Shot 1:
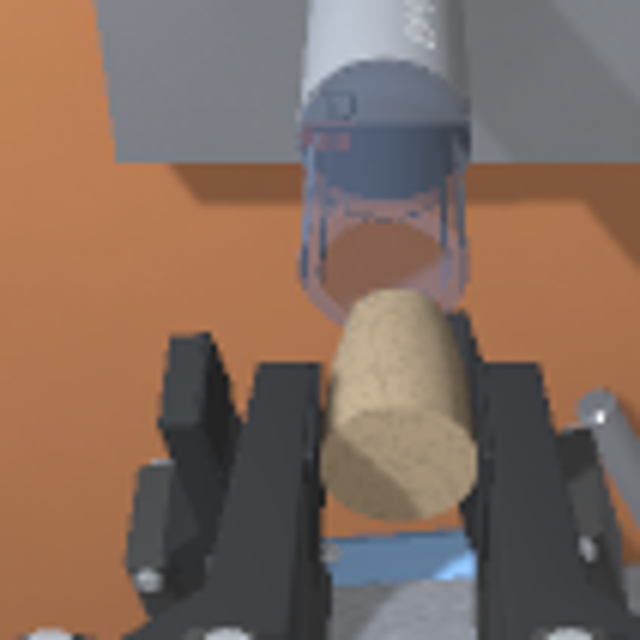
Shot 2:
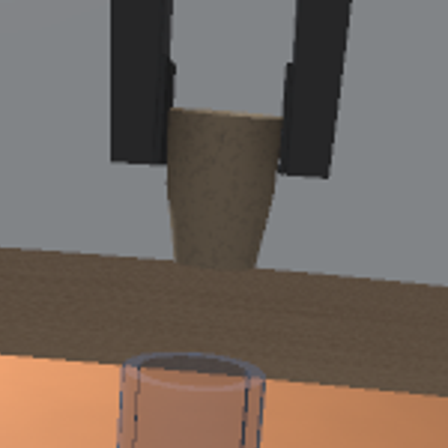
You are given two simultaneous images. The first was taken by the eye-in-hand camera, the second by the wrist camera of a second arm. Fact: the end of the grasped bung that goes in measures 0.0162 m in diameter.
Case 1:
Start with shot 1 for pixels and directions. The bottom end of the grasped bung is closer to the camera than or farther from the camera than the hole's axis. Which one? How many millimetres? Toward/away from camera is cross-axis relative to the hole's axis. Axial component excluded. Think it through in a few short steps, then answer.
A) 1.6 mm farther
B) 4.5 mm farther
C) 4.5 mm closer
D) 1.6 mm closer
Shot 1: leading end at (397, 328), hole at (383, 271)
Shot 2: leading end at (214, 263), hole at (194, 370)
Let g be the gap along the axis, d the offset away from shot 1's camera, and s the offset to the right in shot 1
s ≈ 1.7 mm
In shot 1 it looks 6.7 mm out along the axis: 0.64 g + 0.77 d - 0.01 s = 6.7
In shot 2 it looks 16.4 mm out along the axis: 0.96 g - 0.26 d - 0.01 s = 16.4
Solving: g = 15.9 mm, d = -4.5 mm
Answer: C
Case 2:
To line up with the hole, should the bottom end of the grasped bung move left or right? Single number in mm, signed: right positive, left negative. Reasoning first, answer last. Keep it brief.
Leading end at (397, 328), hole at (383, 271)
Gap along the axis ≈ 15.8 mm
Pushed straight in, it lands at (397, 245)
Its miss has a component of 13.6 px right
Scale that way ≈ 7.79 px/mm
Offset = 13.6 / 7.79 = 1.7 mm
Answer: -1.7
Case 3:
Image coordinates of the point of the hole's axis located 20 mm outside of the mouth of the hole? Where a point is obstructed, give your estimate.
(382, 379)
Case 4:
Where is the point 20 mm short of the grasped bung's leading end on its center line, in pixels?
(398, 447)
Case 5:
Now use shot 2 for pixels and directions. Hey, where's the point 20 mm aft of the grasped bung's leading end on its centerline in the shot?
(224, 131)
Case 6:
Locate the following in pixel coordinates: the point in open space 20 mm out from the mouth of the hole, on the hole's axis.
(203, 239)
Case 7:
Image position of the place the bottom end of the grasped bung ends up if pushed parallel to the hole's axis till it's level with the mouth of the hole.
(207, 364)
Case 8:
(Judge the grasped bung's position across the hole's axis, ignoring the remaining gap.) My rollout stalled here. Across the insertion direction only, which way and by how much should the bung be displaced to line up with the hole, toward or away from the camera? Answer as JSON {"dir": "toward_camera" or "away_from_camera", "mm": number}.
{"dir": "toward_camera", "mm": 4.3}
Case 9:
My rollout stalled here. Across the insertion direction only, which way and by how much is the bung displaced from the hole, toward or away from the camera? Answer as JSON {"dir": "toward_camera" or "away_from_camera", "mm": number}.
{"dir": "away_from_camera", "mm": 4.3}
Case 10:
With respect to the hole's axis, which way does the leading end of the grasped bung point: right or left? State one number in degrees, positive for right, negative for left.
0
